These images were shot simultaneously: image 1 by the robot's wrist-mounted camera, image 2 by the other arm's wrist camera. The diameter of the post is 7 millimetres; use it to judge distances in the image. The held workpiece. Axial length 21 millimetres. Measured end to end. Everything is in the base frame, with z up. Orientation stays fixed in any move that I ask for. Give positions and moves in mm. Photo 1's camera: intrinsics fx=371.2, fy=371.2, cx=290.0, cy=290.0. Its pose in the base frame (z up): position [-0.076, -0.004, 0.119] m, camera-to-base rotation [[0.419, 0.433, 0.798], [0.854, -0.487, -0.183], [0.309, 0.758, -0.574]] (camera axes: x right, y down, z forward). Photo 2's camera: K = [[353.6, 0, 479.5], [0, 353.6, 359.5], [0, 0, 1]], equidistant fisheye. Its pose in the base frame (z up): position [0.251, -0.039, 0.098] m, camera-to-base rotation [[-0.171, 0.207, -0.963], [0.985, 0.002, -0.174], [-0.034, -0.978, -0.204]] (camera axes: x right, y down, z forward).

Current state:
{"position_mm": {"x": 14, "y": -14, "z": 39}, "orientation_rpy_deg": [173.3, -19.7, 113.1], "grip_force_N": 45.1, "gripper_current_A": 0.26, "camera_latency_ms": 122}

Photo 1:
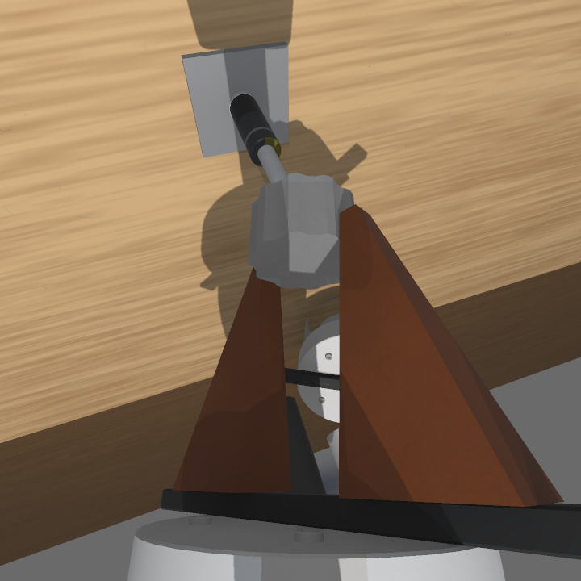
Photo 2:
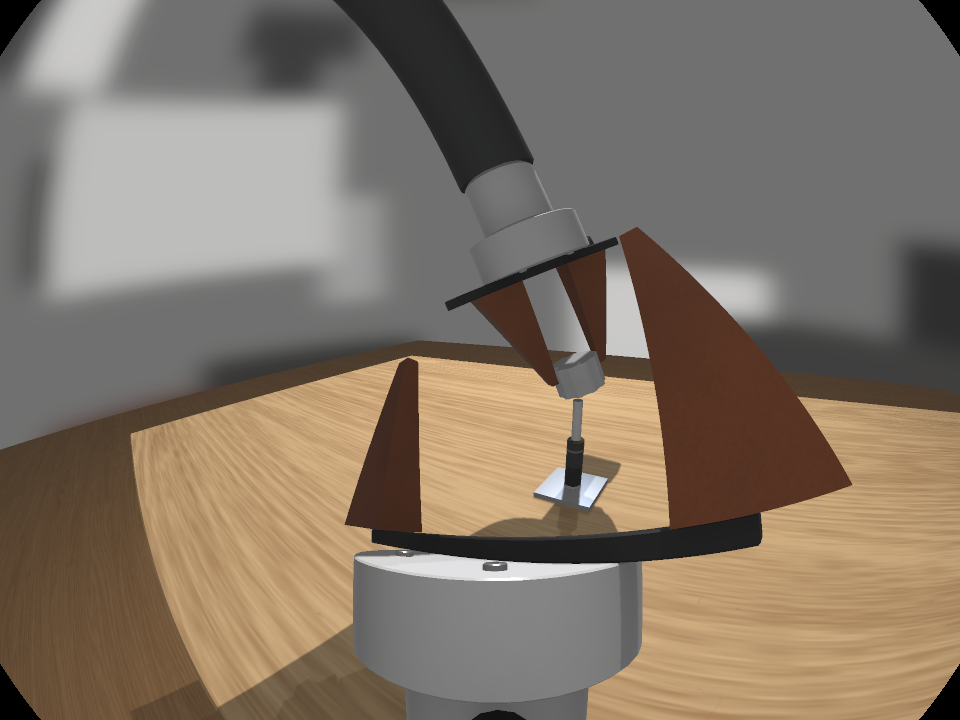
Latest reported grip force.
45.1 N
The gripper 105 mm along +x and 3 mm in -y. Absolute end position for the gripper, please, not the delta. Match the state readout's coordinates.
{"x": 119, "y": -17, "z": 39}
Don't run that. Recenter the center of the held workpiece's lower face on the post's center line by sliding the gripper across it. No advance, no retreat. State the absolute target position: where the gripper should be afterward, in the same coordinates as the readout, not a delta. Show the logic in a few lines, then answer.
Now at {"x": 14, "y": -14, "z": 39}
Move by {"x": 1, "y": -3, "z": 0}
x: 14 + 1 = 15
y: -14 - 3 = -17
z: 39 + 0 = 39
So: {"x": 15, "y": -17, "z": 39}
